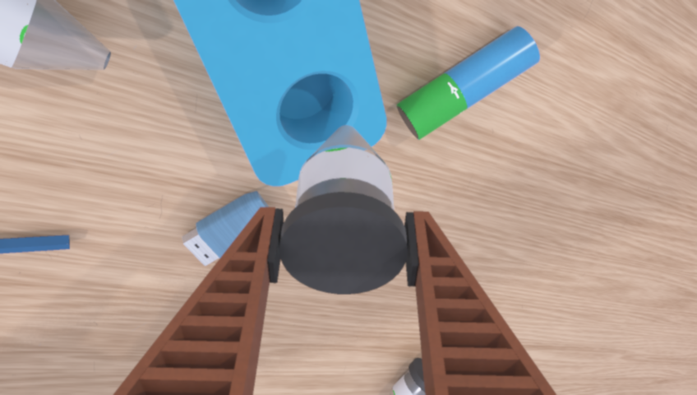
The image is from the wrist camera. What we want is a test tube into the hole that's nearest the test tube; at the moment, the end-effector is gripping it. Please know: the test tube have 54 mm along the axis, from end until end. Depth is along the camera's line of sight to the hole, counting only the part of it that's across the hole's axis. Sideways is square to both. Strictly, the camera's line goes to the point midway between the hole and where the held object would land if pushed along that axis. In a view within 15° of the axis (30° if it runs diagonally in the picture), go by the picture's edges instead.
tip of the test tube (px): [346, 133]
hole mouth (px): [318, 112]
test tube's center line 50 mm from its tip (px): [343, 242]
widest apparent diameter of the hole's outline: 78 px
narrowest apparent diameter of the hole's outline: 65 px
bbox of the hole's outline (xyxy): [281, 75, 354, 145]
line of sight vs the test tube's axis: 35°
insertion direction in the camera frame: [-0.36, -0.58, 0.73]
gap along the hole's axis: 41.4 mm
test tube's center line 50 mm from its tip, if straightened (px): [413, 226]
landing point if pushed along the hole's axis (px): [308, 81]
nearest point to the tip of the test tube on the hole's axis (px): [356, 166]
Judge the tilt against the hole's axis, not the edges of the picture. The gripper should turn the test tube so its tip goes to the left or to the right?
So the tip goes to the left.
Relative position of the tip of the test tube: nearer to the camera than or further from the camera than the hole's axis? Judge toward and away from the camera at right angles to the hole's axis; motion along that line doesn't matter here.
nearer
